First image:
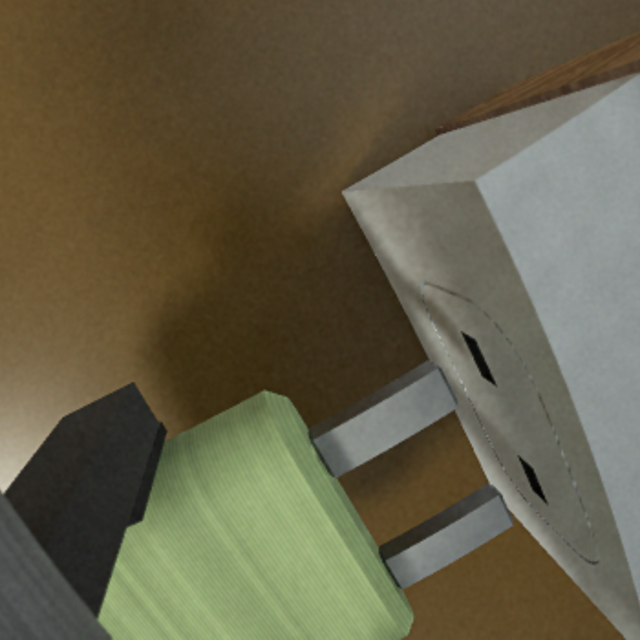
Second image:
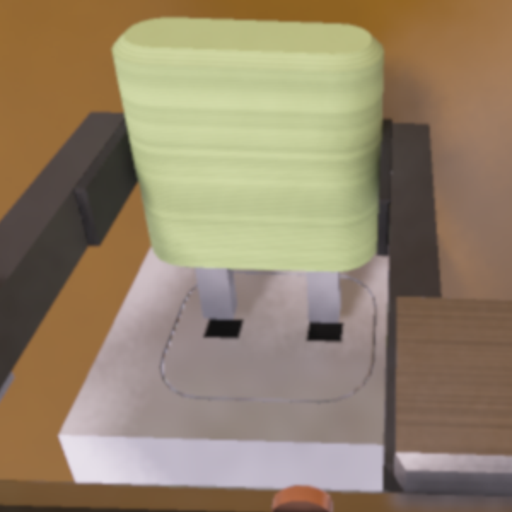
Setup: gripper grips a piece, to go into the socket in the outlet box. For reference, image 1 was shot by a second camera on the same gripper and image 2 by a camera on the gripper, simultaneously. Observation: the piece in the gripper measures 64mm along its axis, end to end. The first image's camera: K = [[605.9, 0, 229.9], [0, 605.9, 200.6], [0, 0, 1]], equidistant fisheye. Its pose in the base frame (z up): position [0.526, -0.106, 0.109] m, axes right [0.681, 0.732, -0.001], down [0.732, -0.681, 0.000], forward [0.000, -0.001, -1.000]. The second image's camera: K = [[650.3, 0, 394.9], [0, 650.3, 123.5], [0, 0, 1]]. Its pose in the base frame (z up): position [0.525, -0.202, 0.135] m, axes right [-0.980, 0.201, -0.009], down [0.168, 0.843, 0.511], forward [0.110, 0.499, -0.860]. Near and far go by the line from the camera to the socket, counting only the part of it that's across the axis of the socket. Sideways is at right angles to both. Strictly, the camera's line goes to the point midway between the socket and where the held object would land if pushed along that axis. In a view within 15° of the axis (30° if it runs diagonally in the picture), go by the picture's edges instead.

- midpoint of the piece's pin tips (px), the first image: [476, 445]
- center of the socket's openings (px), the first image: [508, 423]

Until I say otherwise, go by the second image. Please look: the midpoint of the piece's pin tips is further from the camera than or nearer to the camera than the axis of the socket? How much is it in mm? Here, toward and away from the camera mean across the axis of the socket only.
nearer, 0.7 mm

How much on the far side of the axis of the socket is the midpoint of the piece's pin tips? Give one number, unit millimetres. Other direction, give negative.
-0.7
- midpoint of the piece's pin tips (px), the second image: [272, 314]
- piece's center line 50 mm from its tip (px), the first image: [154, 605]
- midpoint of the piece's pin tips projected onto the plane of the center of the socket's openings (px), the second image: [274, 332]
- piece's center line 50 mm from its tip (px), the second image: [255, 109]

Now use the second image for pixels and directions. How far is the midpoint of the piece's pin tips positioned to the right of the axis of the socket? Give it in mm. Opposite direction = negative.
-0.1
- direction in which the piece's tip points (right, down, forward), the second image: [-0.04, 0.86, 0.51]
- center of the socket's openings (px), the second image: [274, 330]
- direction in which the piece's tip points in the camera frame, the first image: [0.87, -0.49, 0.00]
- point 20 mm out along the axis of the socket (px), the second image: [268, 261]
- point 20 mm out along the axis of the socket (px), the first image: [382, 499]
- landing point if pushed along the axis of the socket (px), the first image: [510, 424]
